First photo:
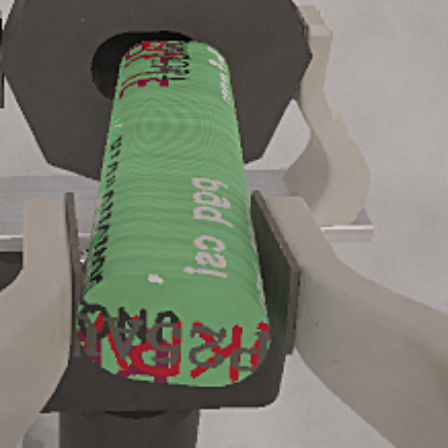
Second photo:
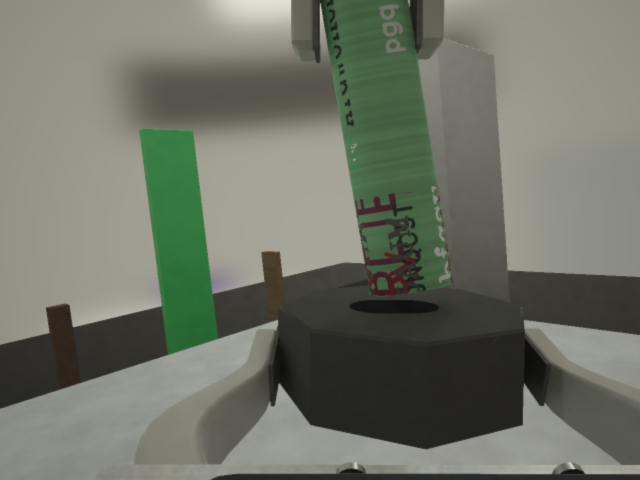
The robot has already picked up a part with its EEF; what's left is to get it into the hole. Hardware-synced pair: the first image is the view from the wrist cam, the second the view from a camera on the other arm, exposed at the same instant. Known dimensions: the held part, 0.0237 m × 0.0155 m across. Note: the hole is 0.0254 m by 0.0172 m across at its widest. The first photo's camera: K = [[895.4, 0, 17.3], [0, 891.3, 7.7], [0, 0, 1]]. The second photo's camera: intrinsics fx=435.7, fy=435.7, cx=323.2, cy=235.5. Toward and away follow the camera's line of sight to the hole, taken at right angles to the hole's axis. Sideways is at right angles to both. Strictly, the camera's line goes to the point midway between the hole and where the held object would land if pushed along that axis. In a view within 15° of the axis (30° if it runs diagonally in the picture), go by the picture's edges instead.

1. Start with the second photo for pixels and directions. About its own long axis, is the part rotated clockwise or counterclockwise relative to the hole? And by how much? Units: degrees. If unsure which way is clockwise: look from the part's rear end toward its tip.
1° clockwise
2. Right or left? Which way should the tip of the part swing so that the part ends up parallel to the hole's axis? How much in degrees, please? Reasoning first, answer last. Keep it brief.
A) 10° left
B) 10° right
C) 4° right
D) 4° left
Tip at (410, 287)
50 mm back along its center line: (381, 112)
If it were straight, that would be at (412, 108)
The difference has a component of 30.2 px left
At about 3.64 px/mm, that's 30.2 / 3.64 = 8.3 mm
Its rear end leans asin(8.3 / 50) = 10° that way, so its tip points right
So: A
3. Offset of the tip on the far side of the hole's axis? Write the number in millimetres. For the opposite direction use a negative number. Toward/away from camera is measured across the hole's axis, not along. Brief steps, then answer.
The second photo: tip at (410, 287), hole at (393, 306)
The first photo: tip at (173, 74), hole at (147, 67)
Let g be the gap along the axis, d the offset away from the second photo's camera, and s the offset to the right in the second photo
s ≈ 4.8 mm
In the second photo it looks 5.6 mm out along the axis: 0.98 g + 0.22 d = 5.6
In the first photo it looks 3.4 mm out along the axis: 0.38 g - 0.8 d + 0.46 s = 3.4
Solving: g = 5.5 mm, d = 1.1 mm
So: +1.1
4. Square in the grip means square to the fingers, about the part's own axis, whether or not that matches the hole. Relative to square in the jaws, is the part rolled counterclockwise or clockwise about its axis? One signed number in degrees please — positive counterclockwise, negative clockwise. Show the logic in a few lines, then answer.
Across its tip, its midline runs from (370, 293) to (451, 280)
Square in the fingers, that would run from (370, 293) to (451, 280)
So it's rolled about 0°
So: 0
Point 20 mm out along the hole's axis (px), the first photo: (161, 103)
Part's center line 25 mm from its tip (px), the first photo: (173, 121)
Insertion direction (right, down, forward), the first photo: [0.00, -0.29, 0.96]
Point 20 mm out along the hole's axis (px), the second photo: (393, 236)
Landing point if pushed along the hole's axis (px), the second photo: (410, 305)
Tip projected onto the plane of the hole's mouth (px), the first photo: (169, 65)
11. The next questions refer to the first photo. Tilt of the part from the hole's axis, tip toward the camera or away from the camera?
Away
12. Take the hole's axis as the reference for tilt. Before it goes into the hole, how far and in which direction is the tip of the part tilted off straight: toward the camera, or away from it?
4° away from the camera
